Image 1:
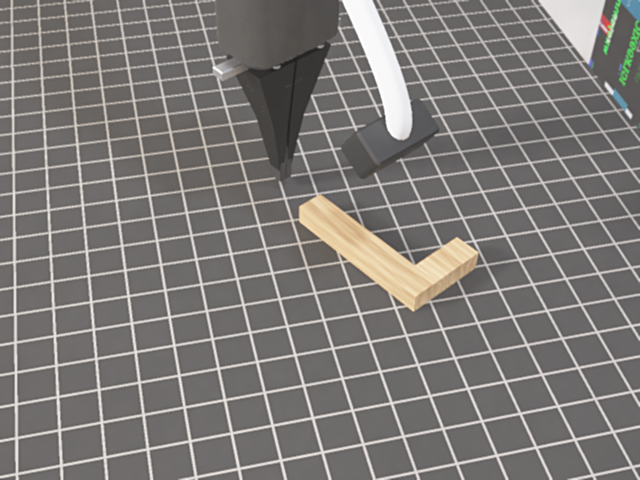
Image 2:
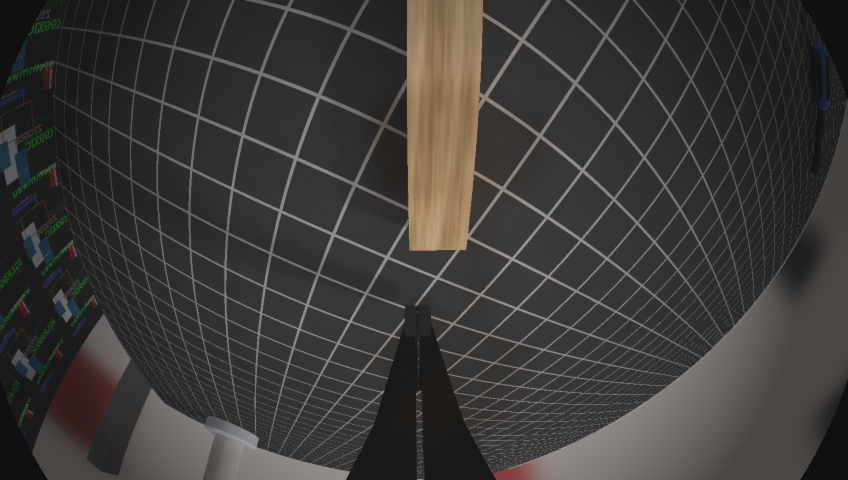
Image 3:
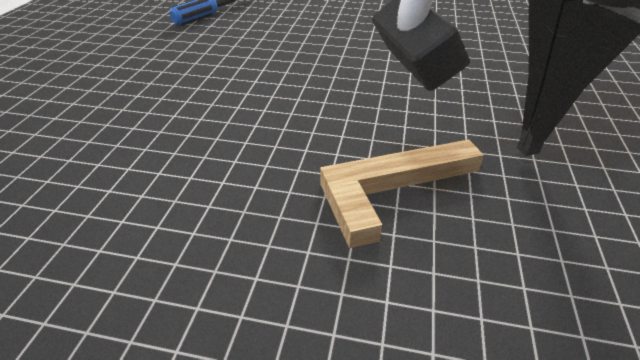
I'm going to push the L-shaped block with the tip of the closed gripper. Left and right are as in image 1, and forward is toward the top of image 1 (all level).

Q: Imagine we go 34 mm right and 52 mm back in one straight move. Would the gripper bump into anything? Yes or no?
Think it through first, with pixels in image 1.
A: Path of the gripper's tip: (281, 175) to (331, 228)
Height above the table: 7 mm to 7 mm
After 33 mm, a finger hits the L-shaped block at (318, 196).
Answer: Yes
